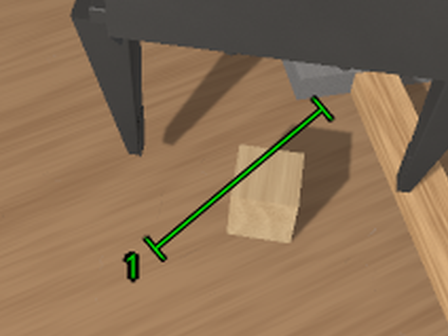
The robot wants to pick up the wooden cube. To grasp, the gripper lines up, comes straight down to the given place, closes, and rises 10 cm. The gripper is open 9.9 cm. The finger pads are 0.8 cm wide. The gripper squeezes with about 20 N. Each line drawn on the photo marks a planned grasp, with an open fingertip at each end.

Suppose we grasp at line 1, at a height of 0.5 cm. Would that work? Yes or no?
No
